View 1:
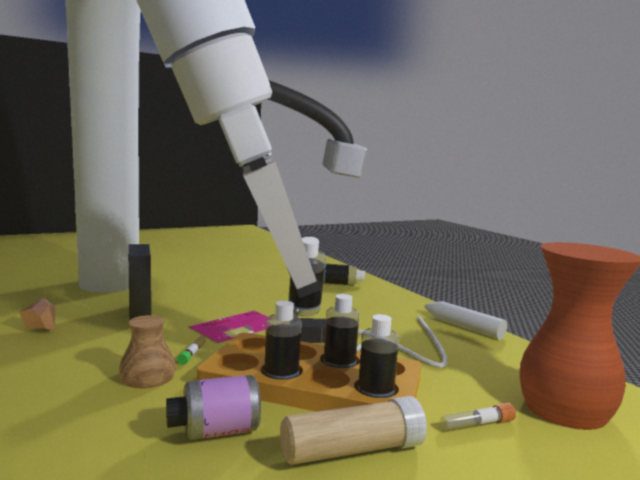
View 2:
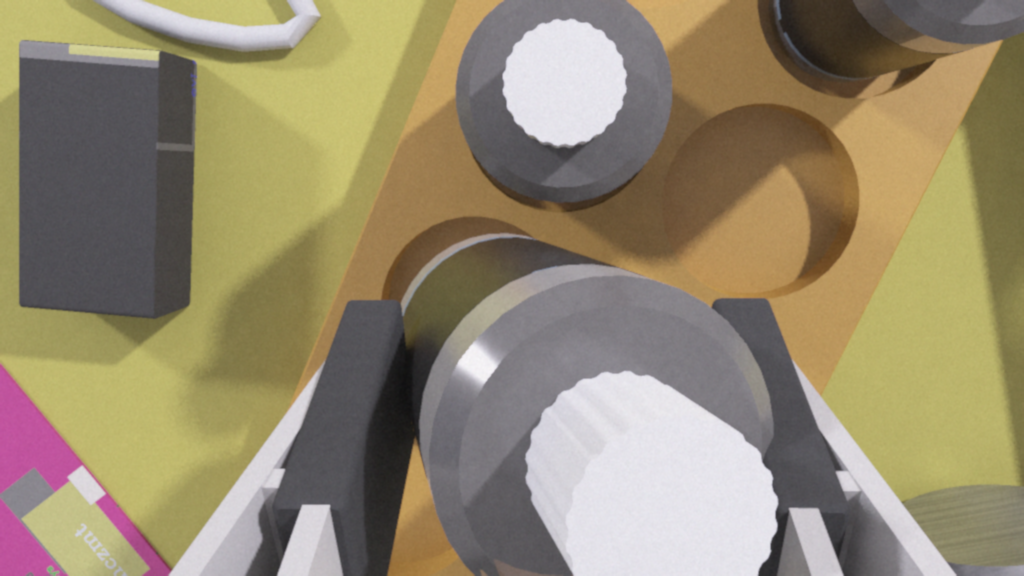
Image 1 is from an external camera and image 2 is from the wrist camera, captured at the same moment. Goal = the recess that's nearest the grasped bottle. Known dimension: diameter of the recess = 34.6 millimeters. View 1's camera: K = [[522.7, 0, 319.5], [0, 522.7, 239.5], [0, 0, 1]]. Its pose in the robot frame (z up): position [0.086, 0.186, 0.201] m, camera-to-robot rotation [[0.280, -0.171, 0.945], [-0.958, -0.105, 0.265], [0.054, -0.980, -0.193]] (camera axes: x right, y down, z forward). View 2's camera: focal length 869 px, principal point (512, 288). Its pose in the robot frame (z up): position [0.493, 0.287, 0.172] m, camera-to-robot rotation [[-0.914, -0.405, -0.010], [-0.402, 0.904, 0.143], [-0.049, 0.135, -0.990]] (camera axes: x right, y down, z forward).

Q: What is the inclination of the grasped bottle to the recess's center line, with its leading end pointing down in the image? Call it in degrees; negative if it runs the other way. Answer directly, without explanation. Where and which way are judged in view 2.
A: 0

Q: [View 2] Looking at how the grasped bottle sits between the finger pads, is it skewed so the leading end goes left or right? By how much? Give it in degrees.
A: Left, 14°

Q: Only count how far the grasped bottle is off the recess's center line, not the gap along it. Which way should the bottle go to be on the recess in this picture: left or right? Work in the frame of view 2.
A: left

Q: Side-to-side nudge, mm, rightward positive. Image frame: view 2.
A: -7.1 mm

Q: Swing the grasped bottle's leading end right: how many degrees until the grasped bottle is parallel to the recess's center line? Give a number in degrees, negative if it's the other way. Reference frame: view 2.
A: 14

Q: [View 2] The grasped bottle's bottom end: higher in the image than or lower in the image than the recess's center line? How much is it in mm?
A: Higher, 3.4 mm

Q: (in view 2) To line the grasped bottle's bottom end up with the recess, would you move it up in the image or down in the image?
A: Down
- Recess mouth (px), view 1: (297, 352)
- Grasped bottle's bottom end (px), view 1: (304, 308)
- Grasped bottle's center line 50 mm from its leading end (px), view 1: (308, 256)
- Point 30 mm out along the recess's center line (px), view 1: (298, 319)
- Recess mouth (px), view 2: (474, 311)
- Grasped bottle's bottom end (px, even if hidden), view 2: (498, 336)
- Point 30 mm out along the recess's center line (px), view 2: (455, 343)
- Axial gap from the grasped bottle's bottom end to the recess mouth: 42.0 mm
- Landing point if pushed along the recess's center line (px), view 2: (512, 292)
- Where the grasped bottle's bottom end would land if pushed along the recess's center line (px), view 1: (301, 355)

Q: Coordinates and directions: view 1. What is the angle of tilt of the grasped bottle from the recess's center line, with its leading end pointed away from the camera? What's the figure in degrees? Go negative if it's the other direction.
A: 13
